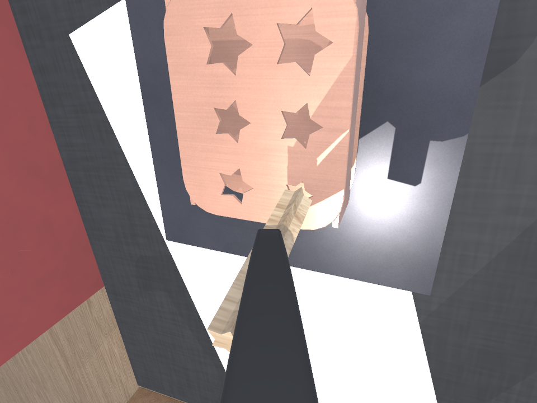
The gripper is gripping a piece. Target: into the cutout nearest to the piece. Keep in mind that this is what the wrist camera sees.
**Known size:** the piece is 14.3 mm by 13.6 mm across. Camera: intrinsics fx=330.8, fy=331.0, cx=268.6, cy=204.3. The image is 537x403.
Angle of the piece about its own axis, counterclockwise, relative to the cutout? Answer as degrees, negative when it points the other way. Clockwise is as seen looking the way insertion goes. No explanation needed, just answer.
-1
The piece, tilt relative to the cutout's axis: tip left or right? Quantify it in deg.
1° left
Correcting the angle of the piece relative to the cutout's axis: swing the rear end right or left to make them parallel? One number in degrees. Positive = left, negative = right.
1
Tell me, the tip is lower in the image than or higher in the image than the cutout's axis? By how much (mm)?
0.3 mm lower
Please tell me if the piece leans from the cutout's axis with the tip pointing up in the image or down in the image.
up
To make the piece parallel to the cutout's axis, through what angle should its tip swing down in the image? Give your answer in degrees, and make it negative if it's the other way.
12
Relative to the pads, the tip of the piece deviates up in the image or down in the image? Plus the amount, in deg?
11° up
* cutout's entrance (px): (298, 194)
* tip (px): (297, 198)
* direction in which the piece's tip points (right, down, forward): [0.34, -0.57, 0.75]
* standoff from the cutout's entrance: 3.9 mm
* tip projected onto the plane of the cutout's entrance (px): (299, 195)
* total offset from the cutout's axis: 0.9 mm
